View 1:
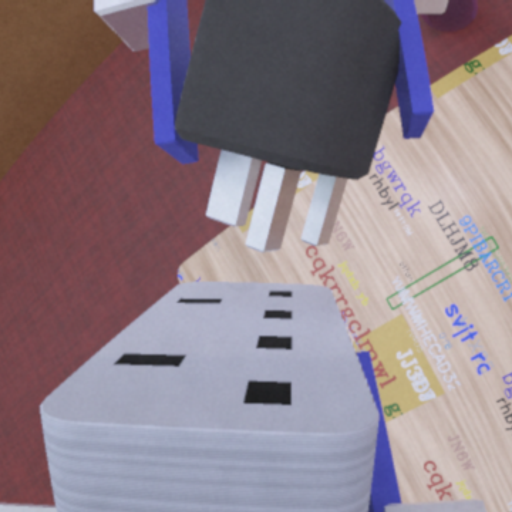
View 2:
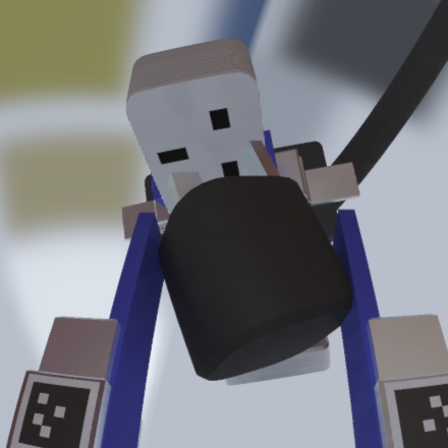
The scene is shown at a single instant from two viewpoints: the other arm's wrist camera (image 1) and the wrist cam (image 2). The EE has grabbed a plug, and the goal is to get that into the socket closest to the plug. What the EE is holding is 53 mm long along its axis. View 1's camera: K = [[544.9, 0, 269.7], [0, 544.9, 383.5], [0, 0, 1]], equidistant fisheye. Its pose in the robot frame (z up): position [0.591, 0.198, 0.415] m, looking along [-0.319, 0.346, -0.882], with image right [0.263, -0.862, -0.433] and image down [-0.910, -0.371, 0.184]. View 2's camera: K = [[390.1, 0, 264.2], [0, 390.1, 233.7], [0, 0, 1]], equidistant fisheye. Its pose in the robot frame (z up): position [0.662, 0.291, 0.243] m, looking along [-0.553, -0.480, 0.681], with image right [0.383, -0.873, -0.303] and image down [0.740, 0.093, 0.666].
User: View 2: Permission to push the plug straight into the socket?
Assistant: No. Tilt the plug's tail end 14° left and 4° closer to the camera, pivoting on its tip. Roll it 28° counterclockwise, as seen from its tail end. Move the plug 3 mm left and 4 mm farther from the camera. Then guide it straight in.
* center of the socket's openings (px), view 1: (234, 301)
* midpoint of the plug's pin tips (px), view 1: (253, 231)
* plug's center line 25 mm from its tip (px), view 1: (282, 118)
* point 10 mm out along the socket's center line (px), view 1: (235, 254)
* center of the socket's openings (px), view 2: (196, 151)
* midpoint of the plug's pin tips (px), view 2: (207, 175)
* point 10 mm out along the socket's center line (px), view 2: (197, 174)
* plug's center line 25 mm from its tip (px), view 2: (237, 248)
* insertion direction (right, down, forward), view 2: [-0.15, -0.82, 0.56]
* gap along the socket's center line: 15 mm
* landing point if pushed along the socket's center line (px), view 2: (204, 141)
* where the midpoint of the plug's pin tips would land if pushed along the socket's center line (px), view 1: (251, 298)
